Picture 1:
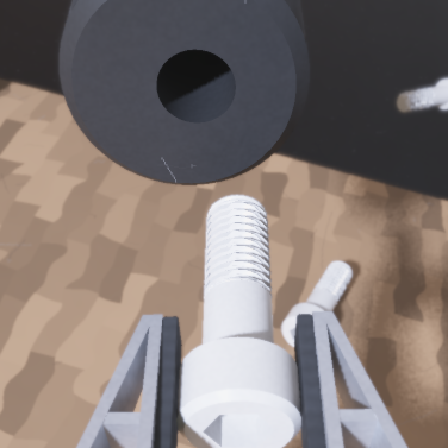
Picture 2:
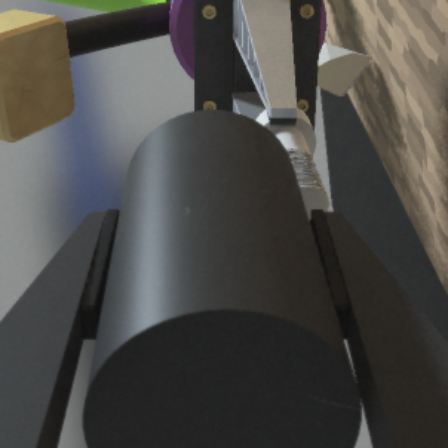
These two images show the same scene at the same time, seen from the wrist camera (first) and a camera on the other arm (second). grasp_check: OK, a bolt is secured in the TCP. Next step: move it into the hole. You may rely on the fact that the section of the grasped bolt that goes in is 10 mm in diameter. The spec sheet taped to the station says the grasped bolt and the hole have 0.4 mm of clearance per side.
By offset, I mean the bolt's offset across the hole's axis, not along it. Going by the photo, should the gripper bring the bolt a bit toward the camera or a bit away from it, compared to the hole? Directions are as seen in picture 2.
A bit toward the camera, 8.9 mm.
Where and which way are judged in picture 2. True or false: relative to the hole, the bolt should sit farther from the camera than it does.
False
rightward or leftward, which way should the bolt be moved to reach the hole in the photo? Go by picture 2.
leftward
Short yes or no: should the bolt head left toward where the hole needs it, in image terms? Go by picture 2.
Yes
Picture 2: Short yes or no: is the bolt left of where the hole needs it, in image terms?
No
